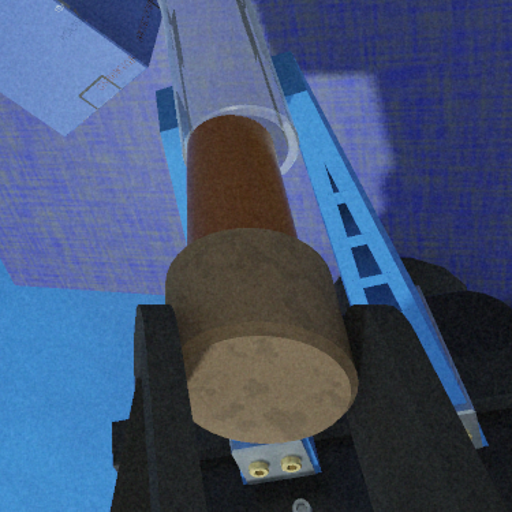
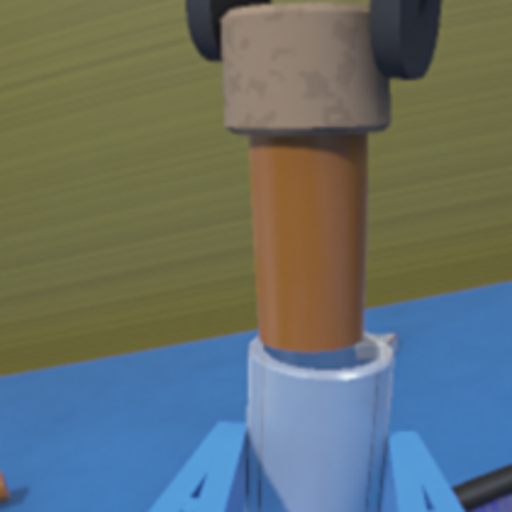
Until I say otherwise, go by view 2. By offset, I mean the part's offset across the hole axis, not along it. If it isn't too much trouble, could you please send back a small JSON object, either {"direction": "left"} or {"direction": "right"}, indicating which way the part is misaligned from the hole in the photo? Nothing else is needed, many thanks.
{"direction": "left"}

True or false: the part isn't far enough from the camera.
False

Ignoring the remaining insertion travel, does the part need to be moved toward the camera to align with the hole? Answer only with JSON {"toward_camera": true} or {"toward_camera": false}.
{"toward_camera": true}

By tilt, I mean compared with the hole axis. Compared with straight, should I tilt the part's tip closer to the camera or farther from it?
Farther from the camera.

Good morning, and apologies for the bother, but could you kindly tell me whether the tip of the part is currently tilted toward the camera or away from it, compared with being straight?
Toward

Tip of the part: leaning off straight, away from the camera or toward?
Toward

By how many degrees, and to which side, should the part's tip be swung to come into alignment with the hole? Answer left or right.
3 degrees, left

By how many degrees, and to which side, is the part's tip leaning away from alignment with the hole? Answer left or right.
3 degrees, right
